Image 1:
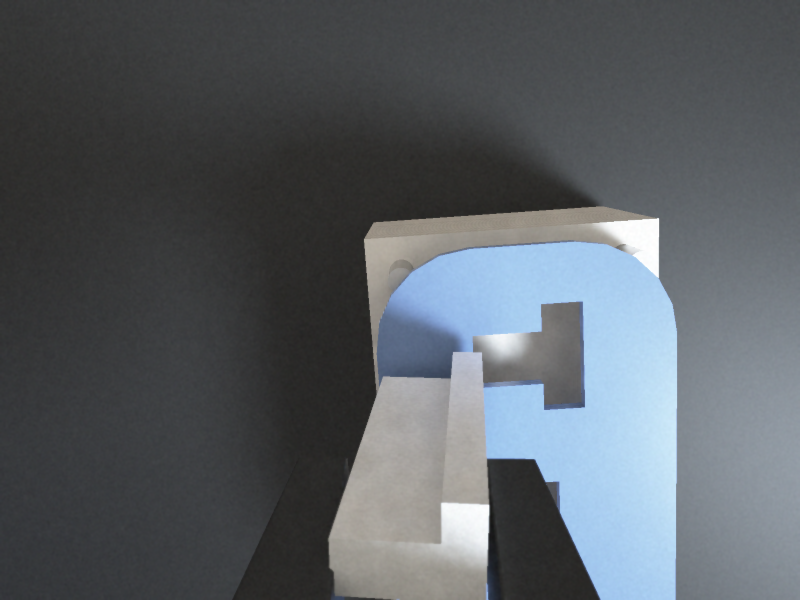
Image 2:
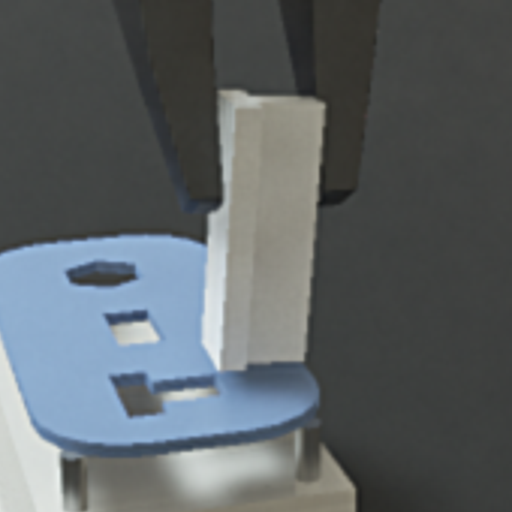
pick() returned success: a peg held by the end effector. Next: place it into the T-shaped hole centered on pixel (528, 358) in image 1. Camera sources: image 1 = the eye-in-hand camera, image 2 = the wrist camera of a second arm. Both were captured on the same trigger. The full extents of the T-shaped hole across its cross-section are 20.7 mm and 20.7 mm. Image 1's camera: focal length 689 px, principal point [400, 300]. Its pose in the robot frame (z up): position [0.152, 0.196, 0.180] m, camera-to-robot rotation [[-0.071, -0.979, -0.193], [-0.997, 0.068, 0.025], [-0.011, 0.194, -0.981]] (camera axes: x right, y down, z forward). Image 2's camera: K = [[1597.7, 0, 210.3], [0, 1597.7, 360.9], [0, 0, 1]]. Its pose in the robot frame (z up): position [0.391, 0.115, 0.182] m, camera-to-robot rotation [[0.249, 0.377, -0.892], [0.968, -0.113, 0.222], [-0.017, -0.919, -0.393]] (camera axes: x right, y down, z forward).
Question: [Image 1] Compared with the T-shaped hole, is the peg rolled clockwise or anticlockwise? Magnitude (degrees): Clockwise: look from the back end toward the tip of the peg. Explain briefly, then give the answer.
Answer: Across its tip, its midline runs from [383, 395] to [480, 398]
Matched to the T-shaped hole, that would run from [383, 398] to [480, 395]
So it's rolled about 4° clockwise
Final answer: 4° clockwise
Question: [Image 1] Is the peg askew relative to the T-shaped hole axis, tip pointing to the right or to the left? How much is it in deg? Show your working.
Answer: Tip at [431, 397]
50 mm back along its center line: [408, 565]
If it were straight, that would be at [446, 541]
The difference has a component of 44.5 px to the left
At about 8.57 px/mm, that's 44.5 / 8.57 = 5.2 mm
Its back end leans asin(5.2 / 50) = 6° that way, so its tip points to the right
Final answer: 6° right
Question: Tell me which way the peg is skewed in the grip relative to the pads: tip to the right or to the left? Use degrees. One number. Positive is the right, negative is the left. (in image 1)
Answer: +4
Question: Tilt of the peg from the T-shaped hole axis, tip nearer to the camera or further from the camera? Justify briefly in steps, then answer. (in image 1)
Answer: Tip at [431, 397]
50 mm back along its center line: [408, 565]
If it were straight, that would be at [446, 541]
The difference has a component of 13.1 px further from the camera
At about 7.95 px/mm, that's 13.1 / 7.95 = 1.6 mm
Its back end leans asin(1.6 / 50) = 2° that way, so its tip points nearer to the camera
Final answer: Nearer
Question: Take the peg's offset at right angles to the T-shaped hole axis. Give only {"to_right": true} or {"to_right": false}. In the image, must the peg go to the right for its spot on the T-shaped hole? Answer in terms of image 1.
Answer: {"to_right": true}
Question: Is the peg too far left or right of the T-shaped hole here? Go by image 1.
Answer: left
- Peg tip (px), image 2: [255, 355]
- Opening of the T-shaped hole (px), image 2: [170, 390]
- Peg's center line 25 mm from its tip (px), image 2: [263, 233]
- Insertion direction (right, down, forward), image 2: [0.02, 0.92, 0.39]
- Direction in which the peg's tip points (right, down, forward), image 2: [-0.06, 0.95, 0.32]
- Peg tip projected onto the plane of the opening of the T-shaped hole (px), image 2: [255, 368]
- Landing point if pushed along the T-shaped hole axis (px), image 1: [431, 392]
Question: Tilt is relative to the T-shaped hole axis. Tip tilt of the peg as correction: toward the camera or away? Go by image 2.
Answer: As correction, the tip should be tilted 5° away from the camera.
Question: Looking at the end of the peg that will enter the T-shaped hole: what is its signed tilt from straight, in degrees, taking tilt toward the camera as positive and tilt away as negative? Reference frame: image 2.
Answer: 5°
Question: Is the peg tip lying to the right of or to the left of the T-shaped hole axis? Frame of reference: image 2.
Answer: Right
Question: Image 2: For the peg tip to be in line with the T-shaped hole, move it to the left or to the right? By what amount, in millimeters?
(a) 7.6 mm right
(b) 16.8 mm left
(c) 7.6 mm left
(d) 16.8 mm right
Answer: b
